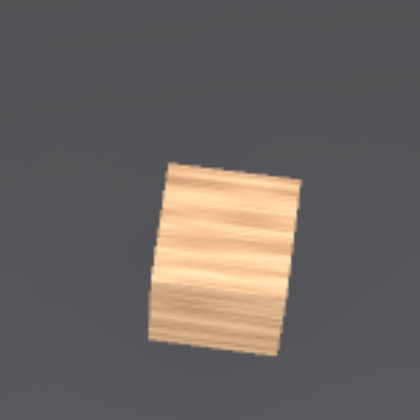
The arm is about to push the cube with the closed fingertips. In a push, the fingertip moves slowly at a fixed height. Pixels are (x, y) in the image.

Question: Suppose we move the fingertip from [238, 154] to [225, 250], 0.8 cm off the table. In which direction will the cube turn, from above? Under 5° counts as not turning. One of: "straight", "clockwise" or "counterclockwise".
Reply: straight

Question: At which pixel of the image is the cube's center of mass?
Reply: [223, 261]

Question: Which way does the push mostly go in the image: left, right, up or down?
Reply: down
